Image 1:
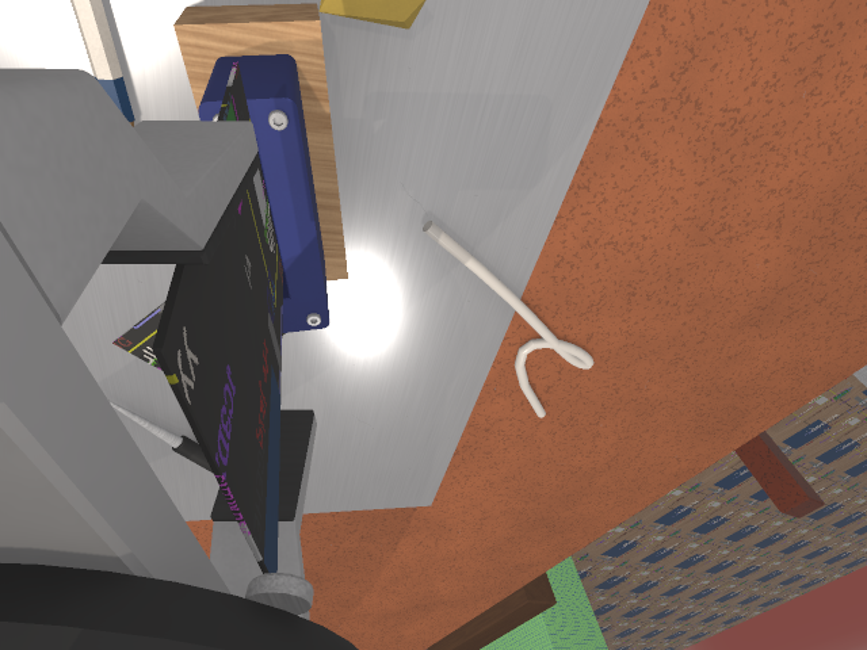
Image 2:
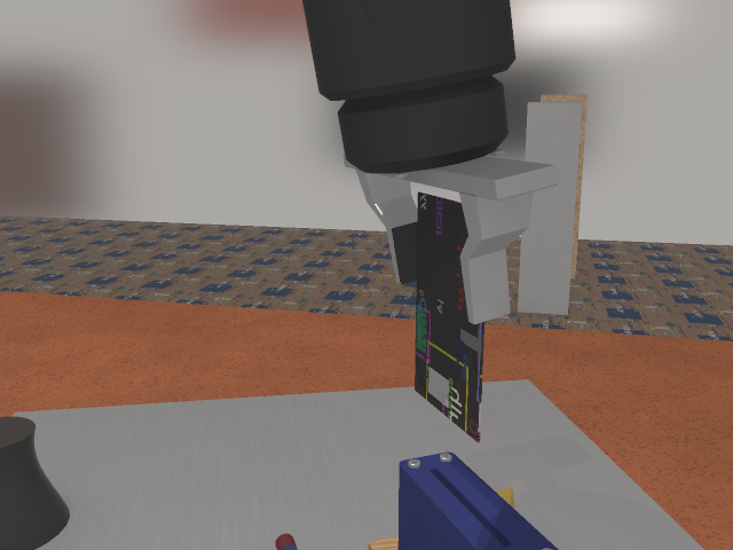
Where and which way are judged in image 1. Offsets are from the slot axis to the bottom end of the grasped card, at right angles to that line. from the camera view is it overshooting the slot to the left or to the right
to the left
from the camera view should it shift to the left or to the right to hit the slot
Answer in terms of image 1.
to the right
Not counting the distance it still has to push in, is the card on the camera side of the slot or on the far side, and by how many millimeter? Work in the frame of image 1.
On the camera side, 27 mm.
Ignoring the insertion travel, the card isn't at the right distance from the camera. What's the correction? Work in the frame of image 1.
Move it farther from the camera.
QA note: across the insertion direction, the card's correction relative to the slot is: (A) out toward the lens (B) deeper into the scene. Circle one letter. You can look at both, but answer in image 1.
B
